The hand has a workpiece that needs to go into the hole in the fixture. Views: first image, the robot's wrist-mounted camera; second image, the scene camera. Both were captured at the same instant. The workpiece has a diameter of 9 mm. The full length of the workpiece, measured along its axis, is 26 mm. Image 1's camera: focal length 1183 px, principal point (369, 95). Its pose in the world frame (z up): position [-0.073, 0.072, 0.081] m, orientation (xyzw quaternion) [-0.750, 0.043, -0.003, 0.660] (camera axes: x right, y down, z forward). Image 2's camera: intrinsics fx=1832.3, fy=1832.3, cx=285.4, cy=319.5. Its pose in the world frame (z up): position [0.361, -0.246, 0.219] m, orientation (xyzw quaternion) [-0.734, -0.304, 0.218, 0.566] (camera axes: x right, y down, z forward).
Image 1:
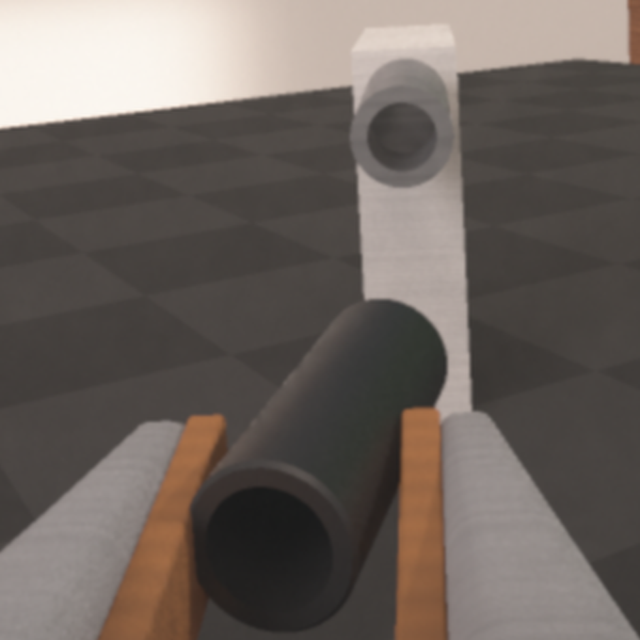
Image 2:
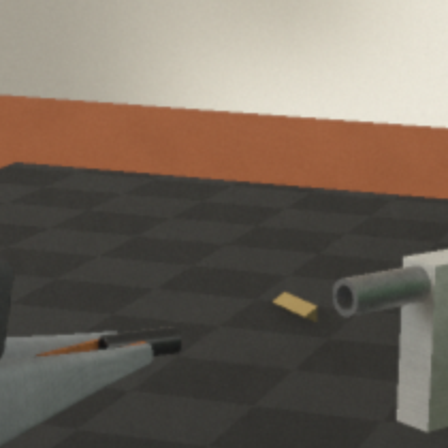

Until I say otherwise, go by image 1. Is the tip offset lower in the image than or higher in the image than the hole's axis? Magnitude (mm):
3 mm lower
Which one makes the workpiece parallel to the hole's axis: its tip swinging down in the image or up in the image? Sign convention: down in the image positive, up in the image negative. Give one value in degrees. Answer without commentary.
+0.7
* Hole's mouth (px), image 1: (401, 137)
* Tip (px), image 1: (384, 360)
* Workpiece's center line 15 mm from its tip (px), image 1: (328, 452)
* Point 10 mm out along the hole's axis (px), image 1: (400, 150)
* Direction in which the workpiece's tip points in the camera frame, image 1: [0.23, -0.14, 0.96]
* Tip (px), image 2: (175, 339)
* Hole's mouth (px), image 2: (344, 297)
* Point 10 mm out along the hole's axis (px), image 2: (323, 301)
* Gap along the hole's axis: 75 mm
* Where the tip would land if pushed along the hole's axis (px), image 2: (344, 306)
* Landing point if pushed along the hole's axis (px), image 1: (402, 162)
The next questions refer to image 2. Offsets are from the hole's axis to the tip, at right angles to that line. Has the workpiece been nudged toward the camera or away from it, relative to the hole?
Away from it
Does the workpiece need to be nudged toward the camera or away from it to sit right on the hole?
Toward it
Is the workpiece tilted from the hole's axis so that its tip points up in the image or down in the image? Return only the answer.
Down
